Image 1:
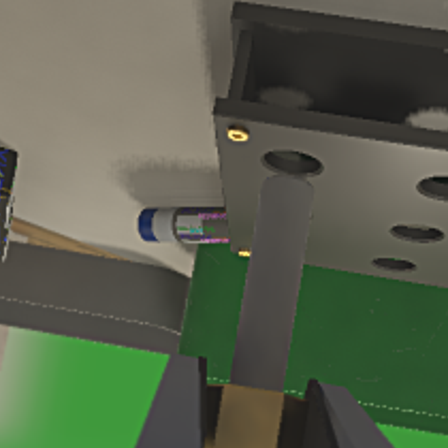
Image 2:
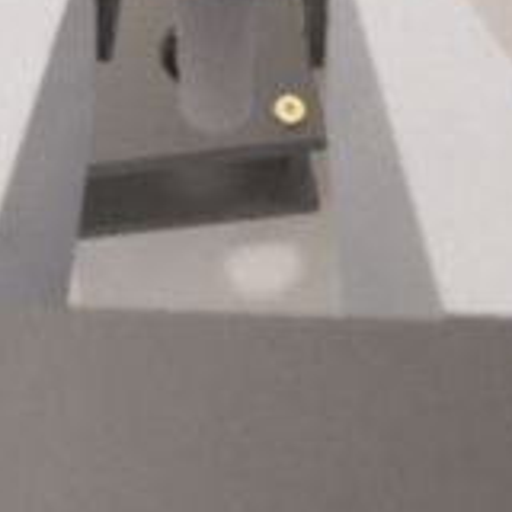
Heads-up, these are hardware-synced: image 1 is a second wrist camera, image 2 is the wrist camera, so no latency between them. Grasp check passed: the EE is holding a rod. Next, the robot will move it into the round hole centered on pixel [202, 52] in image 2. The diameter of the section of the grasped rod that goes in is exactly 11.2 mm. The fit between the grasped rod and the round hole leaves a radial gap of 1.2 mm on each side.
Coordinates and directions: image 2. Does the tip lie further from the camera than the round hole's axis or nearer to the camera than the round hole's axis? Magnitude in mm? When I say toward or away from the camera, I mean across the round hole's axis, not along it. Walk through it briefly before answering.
Image 2: tip at (216, 106), round hole at (202, 52)
Image 1: tip at (288, 182), round hole at (292, 164)
Let g be the gap along the axis, d the offset away from image 2's camera, and s the offset to the right in image 2
s ≈ 2.4 mm
In image 2 it looks -8.2 mm out along the axis: 0.56 g + 0.83 d - 0.01 s = -8.2
In image 1 it looks 3.7 mm out along the axis: 0.92 g + 0.38 d - 0.05 s = 3.7
Solving: g = 11.4 mm, d = -17.5 mm
Answer: nearer, 17.5 mm
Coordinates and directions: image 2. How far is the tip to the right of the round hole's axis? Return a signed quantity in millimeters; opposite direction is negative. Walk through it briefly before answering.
Tip at (216, 106), round hole at (202, 52)
Gap along the axis ≈ 11.3 mm
Pushed straight in, it lands at (215, 143)
Its miss has a component of 14.6 px to the right
Scale that way ≈ 6.05 px/mm
Offset = 14.6 / 6.05 = 2.4 mm
Answer: 2.4
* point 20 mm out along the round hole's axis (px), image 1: (276, 247)
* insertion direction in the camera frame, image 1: [0.18, -0.98, 0.05]
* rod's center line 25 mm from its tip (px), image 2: (215, 11)
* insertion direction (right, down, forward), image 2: [0.04, 0.64, 0.76]
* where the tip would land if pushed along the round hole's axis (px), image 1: (298, 130)
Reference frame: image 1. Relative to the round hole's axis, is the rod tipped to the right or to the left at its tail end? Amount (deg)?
right, 1 degree
